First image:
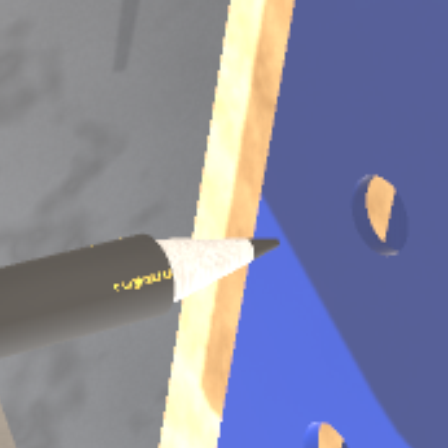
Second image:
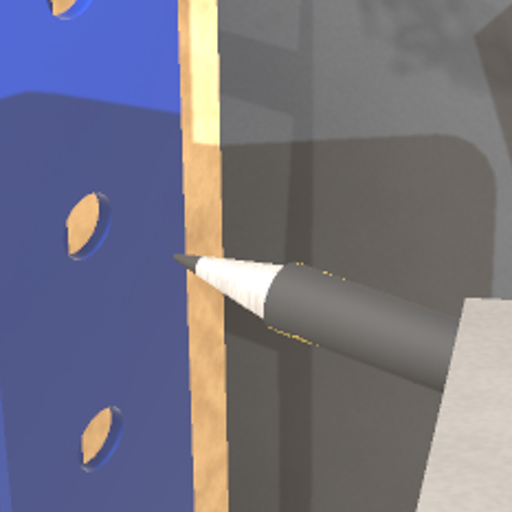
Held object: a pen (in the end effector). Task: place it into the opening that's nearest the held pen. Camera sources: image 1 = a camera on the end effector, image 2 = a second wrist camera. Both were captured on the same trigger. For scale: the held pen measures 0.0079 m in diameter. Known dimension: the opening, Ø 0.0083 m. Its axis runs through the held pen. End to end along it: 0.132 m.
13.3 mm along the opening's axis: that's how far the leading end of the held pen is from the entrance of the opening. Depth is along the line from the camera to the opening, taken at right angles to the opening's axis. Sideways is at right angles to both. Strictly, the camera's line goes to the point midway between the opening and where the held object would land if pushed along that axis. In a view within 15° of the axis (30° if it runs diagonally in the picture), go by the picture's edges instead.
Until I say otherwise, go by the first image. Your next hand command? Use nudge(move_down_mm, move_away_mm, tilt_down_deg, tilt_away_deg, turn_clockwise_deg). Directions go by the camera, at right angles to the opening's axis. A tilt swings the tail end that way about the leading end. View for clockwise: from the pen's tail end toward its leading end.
nudge(-0.1, -0.2, 0, 0, 0)
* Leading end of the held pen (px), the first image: (277, 242)
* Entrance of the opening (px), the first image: (379, 215)
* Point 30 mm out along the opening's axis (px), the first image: (140, 275)
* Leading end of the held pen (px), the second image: (175, 256)
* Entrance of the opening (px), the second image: (88, 226)
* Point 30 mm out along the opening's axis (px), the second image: (293, 301)
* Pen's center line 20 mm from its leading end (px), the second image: (317, 308)
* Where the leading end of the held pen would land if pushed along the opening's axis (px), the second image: (88, 225)
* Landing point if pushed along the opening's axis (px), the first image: (378, 216)
